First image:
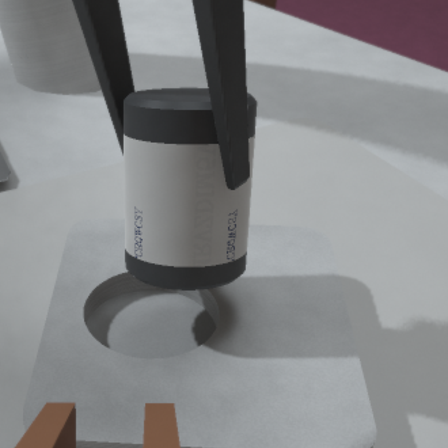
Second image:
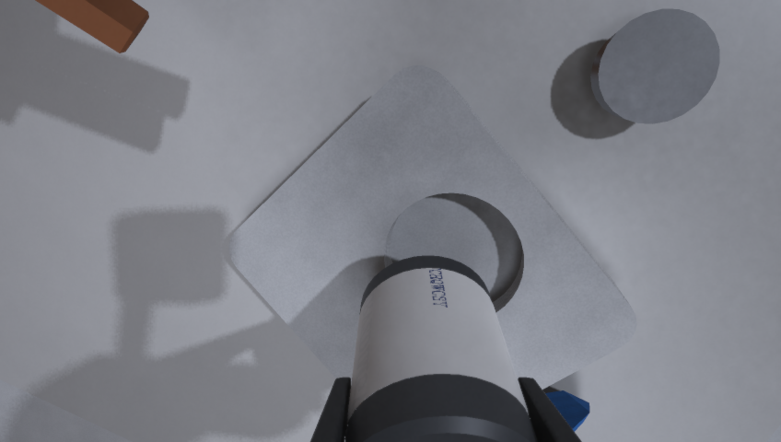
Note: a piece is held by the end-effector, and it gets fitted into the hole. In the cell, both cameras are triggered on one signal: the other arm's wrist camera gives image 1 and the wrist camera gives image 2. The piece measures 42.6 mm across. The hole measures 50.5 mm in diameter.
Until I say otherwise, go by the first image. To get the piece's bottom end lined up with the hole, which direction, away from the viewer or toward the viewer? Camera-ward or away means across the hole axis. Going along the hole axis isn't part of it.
toward

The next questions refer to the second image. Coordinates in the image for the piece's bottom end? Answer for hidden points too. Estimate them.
[425, 306]

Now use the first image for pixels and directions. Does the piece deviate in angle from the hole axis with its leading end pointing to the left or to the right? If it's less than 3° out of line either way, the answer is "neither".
neither

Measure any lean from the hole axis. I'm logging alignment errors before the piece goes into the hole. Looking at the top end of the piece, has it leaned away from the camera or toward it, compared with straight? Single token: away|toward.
away

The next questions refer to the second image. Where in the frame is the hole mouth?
[451, 261]

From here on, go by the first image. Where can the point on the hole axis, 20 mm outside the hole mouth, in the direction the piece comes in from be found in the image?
[152, 267]

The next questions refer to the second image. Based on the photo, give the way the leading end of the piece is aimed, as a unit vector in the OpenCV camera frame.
[0.00, -0.46, 0.89]

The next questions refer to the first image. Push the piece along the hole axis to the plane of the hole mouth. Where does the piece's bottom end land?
[182, 306]

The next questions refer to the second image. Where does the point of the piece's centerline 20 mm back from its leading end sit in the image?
[429, 351]

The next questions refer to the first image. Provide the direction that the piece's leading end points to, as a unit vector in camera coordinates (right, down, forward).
[0.00, 0.91, 0.43]

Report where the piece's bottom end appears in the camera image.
[185, 269]

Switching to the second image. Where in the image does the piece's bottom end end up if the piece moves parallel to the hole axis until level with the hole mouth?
[432, 285]

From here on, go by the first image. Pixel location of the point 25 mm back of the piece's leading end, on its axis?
[187, 200]

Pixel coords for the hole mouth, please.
[151, 310]
